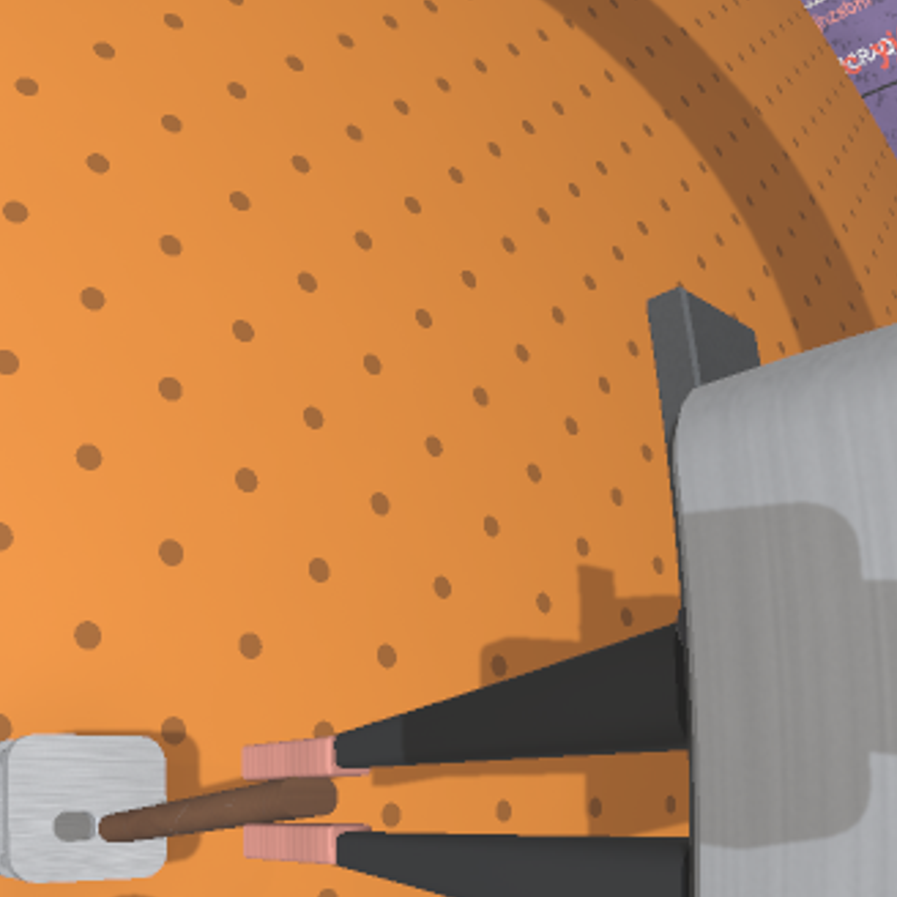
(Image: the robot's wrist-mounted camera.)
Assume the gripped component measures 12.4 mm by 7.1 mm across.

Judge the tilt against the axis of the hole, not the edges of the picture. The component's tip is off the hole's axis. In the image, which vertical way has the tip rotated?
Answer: Down
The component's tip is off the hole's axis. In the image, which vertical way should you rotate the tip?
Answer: Up
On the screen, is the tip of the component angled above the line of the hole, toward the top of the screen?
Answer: No
